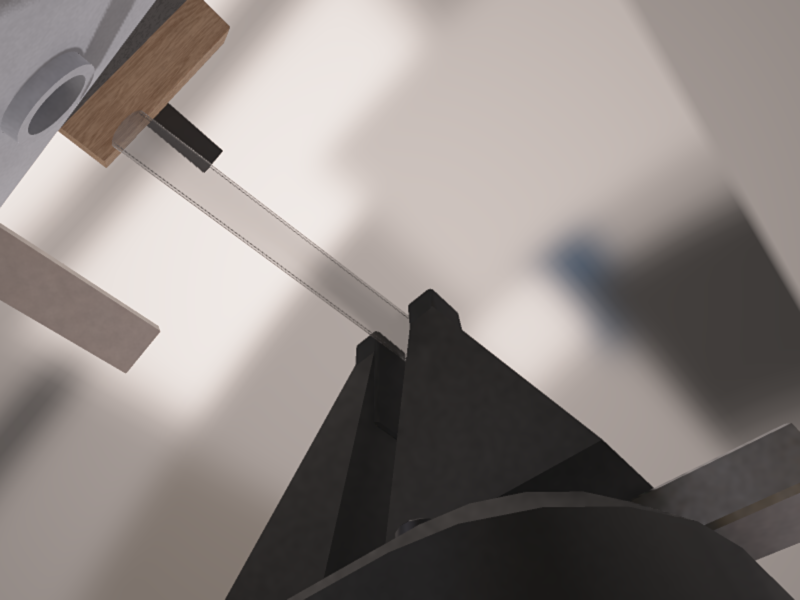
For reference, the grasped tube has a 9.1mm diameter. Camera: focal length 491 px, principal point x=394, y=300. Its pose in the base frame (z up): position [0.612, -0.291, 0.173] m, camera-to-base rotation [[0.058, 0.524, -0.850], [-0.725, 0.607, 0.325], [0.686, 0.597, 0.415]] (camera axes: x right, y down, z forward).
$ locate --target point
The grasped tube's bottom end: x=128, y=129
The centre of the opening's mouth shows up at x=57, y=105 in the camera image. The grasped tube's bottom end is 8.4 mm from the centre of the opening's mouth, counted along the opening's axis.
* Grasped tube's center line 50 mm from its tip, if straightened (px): x=316, y=282
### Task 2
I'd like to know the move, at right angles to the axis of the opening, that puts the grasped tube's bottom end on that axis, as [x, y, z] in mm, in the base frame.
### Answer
[12.2, -0.9, 0.0]
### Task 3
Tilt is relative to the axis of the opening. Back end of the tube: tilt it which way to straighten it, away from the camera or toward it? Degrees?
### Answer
Away from the camera, 11°
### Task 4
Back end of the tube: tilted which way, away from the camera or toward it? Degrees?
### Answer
Toward the camera, 11°
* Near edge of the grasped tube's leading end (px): x=121, y=123
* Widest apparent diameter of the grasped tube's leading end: 46 px
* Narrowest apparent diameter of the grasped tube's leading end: 17 px
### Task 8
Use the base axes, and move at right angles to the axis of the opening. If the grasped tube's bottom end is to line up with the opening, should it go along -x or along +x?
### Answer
+x
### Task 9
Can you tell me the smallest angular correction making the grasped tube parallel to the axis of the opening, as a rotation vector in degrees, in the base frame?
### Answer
[-7, -8, 0]
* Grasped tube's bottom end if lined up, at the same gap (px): x=103, y=141
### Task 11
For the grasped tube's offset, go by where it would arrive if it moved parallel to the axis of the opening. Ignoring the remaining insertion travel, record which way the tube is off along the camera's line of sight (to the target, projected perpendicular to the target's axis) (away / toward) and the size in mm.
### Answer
Away, 11.3 mm
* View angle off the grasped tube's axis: 71°
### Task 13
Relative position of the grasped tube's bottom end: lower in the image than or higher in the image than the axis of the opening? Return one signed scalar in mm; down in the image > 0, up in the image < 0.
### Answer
-4.7
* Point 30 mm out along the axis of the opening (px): x=206, y=221
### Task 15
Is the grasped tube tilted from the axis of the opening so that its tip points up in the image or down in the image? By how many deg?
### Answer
Down, 2°
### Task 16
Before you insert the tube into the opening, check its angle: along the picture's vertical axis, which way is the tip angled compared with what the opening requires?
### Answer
Down
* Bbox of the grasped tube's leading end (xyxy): [112, 110, 143, 147]
